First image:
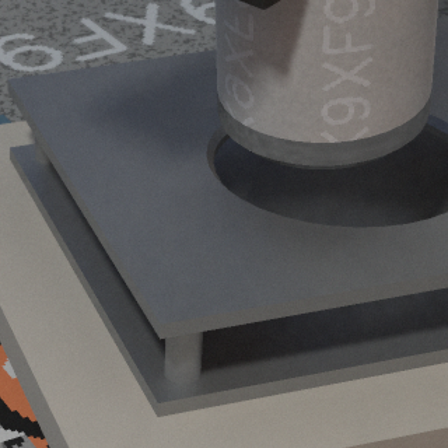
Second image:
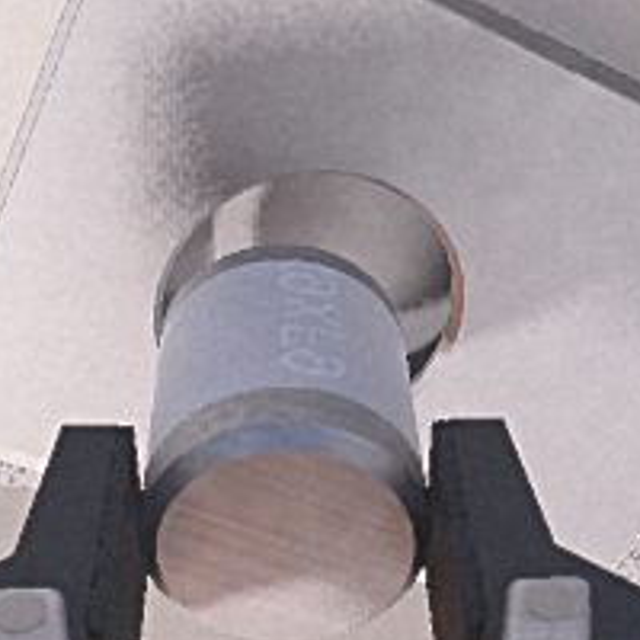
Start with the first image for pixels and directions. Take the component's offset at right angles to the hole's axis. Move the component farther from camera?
Yes
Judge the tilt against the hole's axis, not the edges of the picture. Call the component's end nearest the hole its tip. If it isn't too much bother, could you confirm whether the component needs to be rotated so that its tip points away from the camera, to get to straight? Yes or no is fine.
No
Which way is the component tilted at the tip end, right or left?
Right
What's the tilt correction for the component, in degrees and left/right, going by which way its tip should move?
3° left
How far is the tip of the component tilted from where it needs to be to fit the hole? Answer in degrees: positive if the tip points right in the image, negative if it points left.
+3°
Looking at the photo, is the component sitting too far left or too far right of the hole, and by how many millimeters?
Too far left, 4 mm
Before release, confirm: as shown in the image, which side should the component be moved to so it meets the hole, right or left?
Right
